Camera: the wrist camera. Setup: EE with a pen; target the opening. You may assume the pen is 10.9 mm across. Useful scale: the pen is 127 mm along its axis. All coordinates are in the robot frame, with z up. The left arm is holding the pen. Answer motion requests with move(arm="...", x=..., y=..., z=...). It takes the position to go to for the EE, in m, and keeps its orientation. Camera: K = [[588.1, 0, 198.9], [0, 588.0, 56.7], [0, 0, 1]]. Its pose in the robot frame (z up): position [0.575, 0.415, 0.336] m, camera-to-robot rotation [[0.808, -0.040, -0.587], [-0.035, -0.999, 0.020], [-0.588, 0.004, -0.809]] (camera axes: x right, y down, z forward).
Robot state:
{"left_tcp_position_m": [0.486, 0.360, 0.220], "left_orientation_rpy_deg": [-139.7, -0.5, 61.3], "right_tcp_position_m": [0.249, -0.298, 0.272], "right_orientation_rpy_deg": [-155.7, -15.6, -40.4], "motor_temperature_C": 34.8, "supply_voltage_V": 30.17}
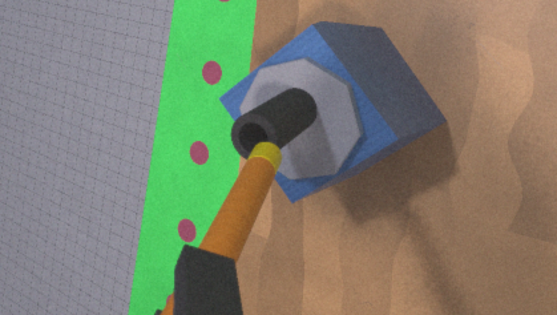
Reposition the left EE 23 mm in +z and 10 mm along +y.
move(arm="left", x=0.486, y=0.370, z=0.243)
